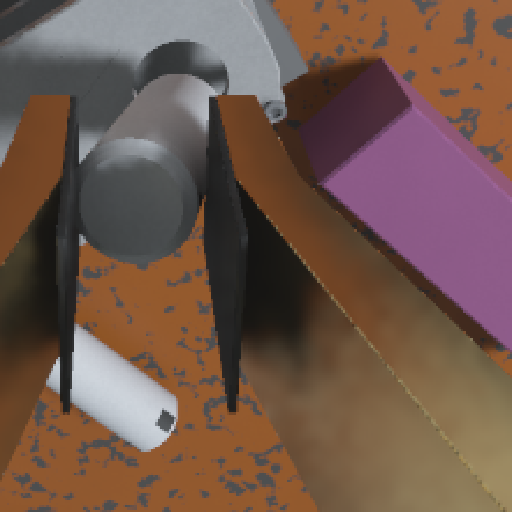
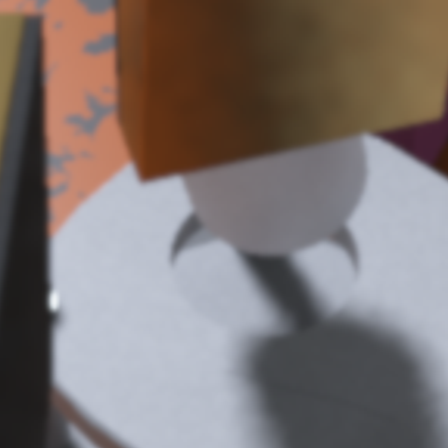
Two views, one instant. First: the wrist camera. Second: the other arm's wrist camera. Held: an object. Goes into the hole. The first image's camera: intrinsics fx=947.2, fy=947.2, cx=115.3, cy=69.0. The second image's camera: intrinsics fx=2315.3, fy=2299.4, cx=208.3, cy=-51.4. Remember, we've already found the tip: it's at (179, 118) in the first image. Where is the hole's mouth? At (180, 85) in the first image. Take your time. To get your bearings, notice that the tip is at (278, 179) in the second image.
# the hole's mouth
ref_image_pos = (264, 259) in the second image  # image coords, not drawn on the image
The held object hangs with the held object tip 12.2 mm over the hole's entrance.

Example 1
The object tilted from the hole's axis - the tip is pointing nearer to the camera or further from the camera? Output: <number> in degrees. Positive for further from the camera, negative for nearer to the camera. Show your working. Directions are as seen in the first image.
Tip at (179, 118)
30 mm back along its center line: (152, 167)
If it were straight, that would be at (193, 214)
The difference has a component of 47.5 px nearer to the camera
At about 6.27 px/mm, that's 47.5 / 6.27 = 7.6 mm
Its rear end leans asin(7.6 / 30) = 15° that way, so its tip points further from the camera
So: +15
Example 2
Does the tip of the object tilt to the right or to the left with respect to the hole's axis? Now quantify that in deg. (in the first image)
right, 9°
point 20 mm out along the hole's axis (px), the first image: (188, 137)
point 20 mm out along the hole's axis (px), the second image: (271, 113)
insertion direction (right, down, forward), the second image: [-0.01, 0.72, 0.69]
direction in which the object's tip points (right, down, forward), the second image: [0.15, 0.52, 0.84]
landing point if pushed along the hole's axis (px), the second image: (274, 265)
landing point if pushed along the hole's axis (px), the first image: (175, 88)
